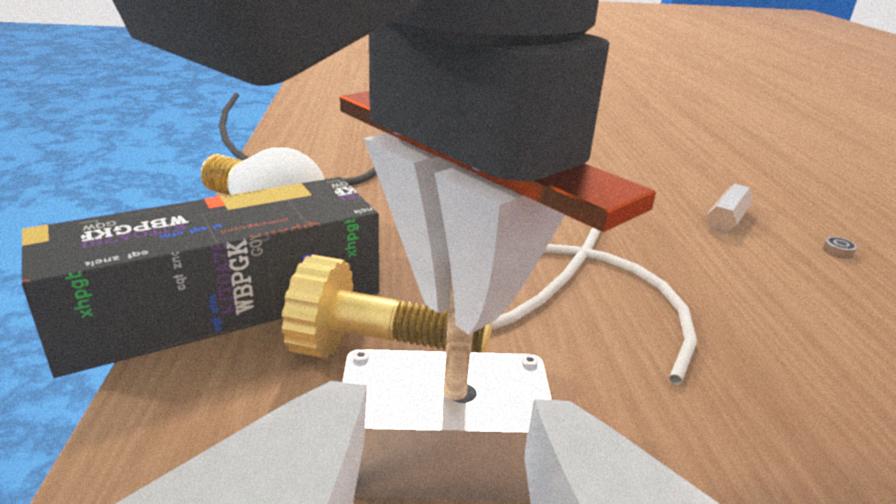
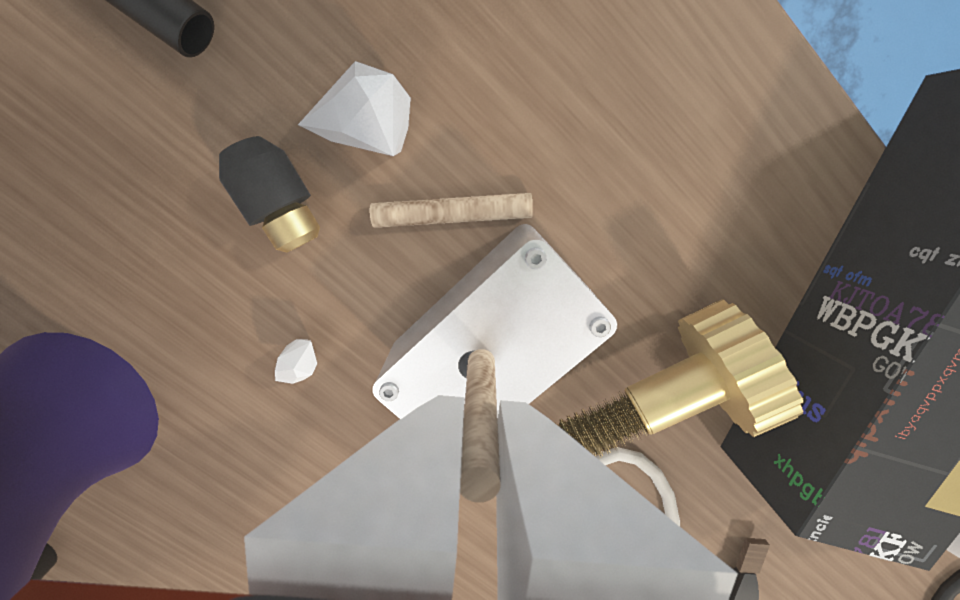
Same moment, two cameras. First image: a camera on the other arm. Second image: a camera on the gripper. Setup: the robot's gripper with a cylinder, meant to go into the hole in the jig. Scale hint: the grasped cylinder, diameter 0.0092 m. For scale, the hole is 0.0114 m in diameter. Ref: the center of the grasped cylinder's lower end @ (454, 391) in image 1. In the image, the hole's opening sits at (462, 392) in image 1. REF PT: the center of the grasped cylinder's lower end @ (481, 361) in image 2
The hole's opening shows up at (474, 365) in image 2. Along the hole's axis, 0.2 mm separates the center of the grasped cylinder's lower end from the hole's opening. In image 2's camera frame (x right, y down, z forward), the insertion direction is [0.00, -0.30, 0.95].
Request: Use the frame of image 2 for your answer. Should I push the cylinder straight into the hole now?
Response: Not yet. Move the cylinder 2.5 mm to the left and 1.7 mm away from the viewer. Then slide it straight in.
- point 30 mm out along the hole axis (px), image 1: (467, 328)
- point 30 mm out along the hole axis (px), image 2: (472, 413)
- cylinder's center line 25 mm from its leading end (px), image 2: (480, 399)
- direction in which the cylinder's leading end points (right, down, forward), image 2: [0.01, -0.30, 0.95]
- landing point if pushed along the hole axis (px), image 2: (481, 361)
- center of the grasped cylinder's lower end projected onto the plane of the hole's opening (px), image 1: (454, 391)
